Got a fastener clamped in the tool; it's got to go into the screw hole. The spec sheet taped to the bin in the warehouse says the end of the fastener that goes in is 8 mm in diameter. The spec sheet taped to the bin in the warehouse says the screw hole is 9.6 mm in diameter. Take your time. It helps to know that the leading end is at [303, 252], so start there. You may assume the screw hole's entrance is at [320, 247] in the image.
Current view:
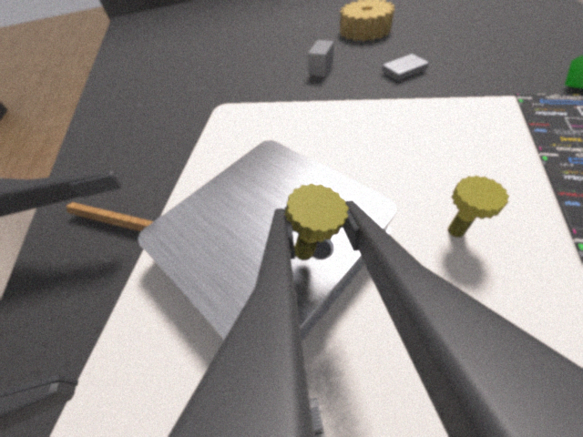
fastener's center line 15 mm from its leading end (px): [310, 230]
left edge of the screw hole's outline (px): [308, 248]
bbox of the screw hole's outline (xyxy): [308, 238, 331, 258]
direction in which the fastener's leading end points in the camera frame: [-0.12, 0.60, 0.79]
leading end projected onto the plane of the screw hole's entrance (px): [304, 260]
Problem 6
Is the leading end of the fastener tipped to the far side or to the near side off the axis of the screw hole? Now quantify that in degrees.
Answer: 0.2° to the near side
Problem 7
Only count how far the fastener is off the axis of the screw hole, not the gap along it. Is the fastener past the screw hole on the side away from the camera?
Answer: No
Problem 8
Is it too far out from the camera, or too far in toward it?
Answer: Too far in toward the camera, 6 mm.
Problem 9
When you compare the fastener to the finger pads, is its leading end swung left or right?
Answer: left
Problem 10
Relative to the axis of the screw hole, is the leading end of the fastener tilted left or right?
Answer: left
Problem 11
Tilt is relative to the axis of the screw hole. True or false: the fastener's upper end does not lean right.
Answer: false
